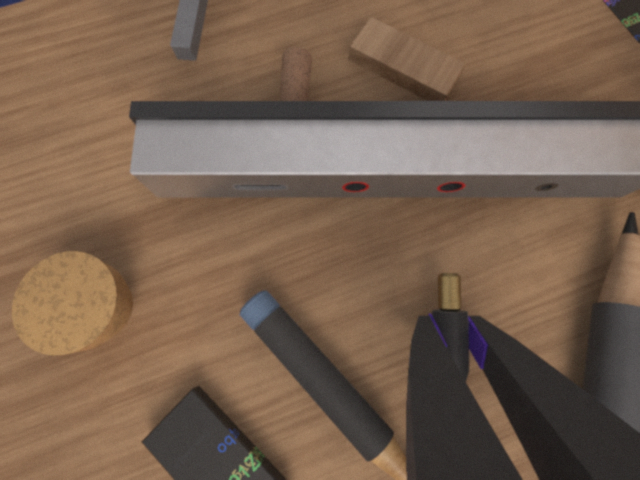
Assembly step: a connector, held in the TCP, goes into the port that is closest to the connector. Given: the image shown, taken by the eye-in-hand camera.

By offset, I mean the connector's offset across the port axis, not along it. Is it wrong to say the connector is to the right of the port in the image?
Yes
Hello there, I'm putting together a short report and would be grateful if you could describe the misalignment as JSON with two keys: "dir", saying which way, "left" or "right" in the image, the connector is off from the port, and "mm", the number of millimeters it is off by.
{"dir": "left", "mm": 3.6}
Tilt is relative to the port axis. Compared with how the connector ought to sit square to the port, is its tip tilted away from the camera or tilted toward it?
Toward it
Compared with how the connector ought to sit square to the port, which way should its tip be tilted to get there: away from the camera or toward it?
Away from the camera
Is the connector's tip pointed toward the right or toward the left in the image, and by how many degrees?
Toward the right, 4°
